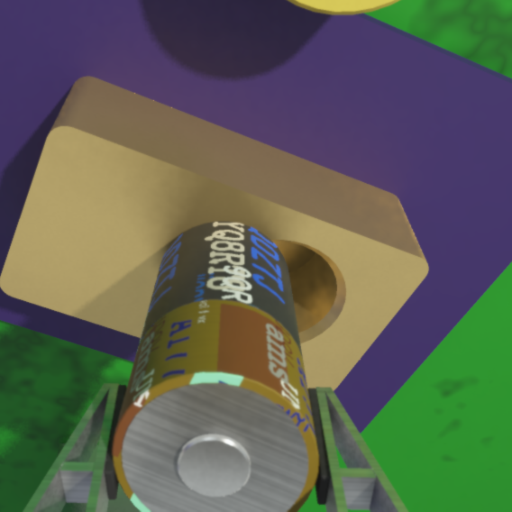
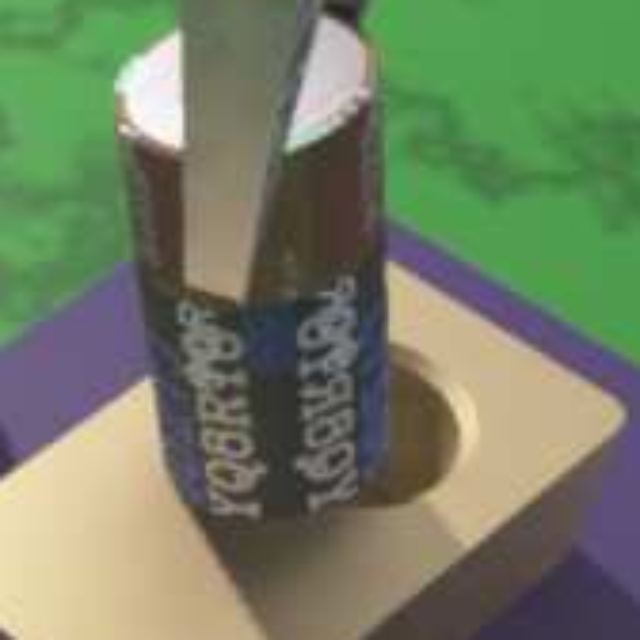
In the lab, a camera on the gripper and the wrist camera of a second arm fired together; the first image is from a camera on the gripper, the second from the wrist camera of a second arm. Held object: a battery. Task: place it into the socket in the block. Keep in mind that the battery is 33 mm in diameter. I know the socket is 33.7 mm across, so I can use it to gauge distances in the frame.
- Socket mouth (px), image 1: x=273, y=297
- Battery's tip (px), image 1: x=223, y=281
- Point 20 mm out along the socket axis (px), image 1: x=280, y=355
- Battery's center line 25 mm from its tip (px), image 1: x=220, y=336
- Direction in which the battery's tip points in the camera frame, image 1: [0.07, -0.30, 0.95]
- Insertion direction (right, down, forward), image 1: [0.04, -0.51, 0.86]
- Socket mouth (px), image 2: x=351, y=417
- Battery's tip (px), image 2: x=275, y=441
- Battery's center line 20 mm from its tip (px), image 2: x=266, y=335
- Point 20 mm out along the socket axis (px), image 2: x=379, y=315
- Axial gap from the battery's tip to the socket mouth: 3.7 mm
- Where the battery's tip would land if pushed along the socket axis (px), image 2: x=271, y=459
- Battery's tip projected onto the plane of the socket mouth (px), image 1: x=223, y=271
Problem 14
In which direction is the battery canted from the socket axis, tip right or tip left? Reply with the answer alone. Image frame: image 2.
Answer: Right
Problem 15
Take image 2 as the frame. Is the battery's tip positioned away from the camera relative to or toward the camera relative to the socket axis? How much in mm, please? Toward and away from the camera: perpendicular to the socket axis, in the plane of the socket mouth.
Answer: Toward, 12.2 mm
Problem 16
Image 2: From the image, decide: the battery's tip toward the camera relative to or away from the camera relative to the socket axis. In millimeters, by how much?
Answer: Toward, 12.2 mm
